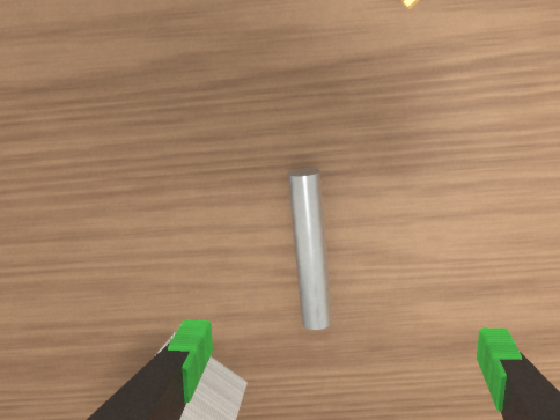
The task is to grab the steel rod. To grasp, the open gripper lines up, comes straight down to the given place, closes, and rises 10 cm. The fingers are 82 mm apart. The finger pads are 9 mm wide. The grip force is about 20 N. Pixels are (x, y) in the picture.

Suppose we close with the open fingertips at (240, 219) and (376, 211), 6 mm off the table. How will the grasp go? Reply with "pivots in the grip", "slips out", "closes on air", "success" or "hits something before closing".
success
